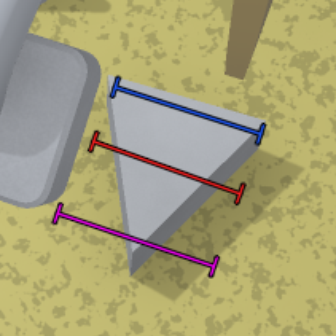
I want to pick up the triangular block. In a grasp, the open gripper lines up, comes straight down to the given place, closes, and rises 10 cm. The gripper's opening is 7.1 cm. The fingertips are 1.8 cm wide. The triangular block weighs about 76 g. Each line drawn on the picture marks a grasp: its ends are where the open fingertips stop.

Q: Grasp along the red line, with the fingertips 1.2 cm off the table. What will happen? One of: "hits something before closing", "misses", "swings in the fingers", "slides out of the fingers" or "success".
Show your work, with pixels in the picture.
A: Open fingertips: [93, 141] and [240, 193]
Way in: clear.
The fingers overlap it by 1.6 cm from their tips.
Width at the pads: 5.9 cm
Once gripped, the pads press on it about 25° from head-on.
Weight: about 76 g
Center of mass: [167, 161], 0.2 cm horizontally from the middle of where it's gripped
The pads can hold that.
Answer: success
